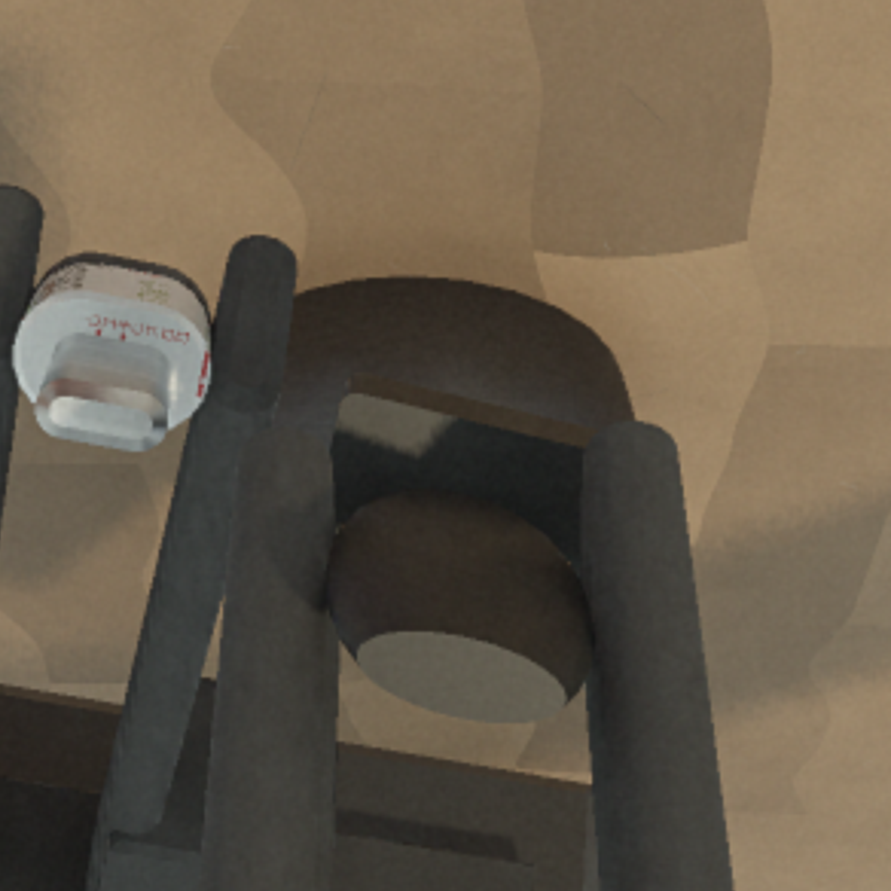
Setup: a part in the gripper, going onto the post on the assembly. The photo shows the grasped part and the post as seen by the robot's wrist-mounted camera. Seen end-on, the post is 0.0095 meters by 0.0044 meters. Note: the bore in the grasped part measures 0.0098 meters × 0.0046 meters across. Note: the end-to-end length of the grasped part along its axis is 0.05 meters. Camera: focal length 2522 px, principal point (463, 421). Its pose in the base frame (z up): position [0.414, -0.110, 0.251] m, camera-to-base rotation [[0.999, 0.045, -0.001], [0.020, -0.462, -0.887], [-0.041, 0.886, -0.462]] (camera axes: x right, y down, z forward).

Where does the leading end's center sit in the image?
(458, 496)
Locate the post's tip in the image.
(100, 418)
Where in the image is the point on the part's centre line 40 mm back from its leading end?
(460, 632)
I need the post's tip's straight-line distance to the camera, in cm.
18.2 cm
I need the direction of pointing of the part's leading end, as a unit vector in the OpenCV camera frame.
[-0.01, -0.16, 0.99]
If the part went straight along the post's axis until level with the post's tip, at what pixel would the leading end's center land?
(456, 492)
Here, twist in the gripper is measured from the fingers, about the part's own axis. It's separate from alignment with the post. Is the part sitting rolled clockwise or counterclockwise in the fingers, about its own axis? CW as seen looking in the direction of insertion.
Clockwise
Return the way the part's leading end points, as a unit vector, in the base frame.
[-0.01, -0.80, -0.60]
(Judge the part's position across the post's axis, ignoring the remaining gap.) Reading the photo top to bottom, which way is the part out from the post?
Toward the bottom
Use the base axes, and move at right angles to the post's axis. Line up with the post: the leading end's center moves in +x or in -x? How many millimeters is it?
-x, 25.6 mm
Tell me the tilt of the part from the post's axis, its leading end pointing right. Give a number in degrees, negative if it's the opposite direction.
5.6
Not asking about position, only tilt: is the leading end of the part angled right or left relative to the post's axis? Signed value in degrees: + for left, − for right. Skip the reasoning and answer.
-5.6
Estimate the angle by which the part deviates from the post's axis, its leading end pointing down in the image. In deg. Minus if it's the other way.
1.3
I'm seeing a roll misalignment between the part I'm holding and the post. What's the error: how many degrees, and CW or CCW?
2.1° CW
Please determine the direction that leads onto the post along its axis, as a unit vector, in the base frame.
[-0.11, -0.78, -0.61]
